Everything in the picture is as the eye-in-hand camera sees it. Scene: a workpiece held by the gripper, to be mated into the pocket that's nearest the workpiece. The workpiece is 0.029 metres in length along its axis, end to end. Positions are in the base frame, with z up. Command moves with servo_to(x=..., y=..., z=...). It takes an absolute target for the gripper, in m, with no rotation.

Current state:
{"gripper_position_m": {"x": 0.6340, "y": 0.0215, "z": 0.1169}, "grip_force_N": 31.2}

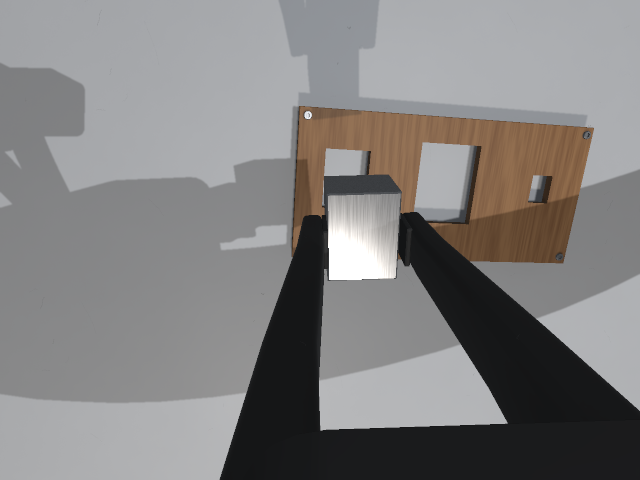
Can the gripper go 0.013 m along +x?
servo_to(x=0.6470, y=0.0215, z=0.1169)
